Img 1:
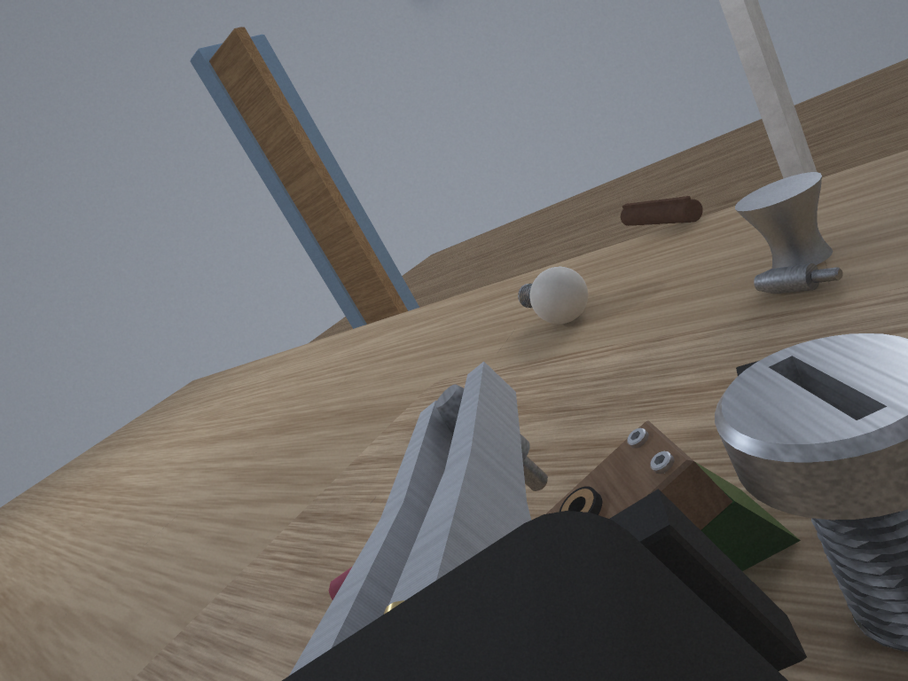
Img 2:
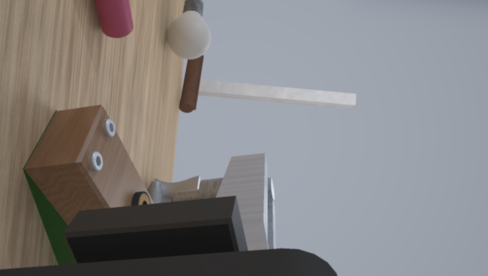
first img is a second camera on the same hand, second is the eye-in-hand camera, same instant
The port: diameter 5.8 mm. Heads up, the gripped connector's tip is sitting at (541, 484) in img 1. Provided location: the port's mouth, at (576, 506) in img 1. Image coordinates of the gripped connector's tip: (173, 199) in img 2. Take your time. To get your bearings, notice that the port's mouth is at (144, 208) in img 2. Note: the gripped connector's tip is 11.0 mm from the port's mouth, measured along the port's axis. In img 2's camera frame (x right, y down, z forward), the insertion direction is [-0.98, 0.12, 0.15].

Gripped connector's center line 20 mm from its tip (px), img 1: (488, 435)
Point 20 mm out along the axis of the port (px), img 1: (525, 457)
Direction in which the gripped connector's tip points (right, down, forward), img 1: [0.70, 0.67, 0.24]
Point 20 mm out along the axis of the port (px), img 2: (199, 203)
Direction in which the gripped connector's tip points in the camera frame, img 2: [-0.98, 0.12, 0.15]
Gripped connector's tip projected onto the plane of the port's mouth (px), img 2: (143, 202)
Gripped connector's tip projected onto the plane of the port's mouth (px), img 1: (569, 510)
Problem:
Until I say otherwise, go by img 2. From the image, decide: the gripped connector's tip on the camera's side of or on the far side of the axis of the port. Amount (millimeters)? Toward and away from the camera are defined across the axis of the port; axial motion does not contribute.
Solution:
1.2 mm to the camera's side
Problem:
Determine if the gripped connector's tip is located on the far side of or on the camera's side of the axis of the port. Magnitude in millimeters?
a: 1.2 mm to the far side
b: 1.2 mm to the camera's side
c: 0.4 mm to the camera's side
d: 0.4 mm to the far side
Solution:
b
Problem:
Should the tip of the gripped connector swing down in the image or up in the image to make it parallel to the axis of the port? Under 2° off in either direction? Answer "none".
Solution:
none
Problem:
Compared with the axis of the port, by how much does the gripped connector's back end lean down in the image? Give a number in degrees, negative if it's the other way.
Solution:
0
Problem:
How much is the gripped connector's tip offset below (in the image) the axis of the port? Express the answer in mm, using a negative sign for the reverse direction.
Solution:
-2.1
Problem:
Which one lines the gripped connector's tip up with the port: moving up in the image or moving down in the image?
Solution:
Down
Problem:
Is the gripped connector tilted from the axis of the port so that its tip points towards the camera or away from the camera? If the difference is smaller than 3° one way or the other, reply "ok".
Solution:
ok
